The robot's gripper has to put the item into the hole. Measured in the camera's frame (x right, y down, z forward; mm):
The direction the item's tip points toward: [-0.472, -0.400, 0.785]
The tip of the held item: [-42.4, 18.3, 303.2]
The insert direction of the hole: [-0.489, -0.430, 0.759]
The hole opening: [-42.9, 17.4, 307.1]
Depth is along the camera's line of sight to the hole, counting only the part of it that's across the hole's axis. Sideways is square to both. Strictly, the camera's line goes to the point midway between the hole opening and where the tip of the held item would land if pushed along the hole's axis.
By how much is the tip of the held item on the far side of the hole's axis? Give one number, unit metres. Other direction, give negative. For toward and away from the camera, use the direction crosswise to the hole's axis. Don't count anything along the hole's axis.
-0.0017

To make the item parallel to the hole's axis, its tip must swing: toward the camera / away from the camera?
toward

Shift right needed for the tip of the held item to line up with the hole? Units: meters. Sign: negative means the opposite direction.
0.0008
